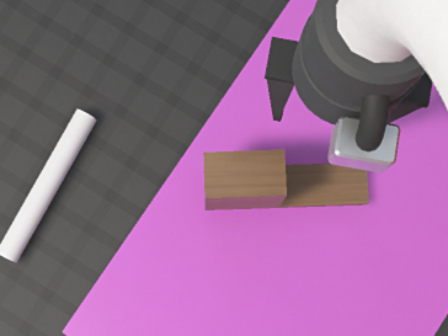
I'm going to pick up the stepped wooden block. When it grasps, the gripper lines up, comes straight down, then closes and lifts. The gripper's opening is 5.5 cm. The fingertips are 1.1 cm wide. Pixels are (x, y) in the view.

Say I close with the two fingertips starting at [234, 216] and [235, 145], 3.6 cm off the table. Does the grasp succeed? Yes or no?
Yes
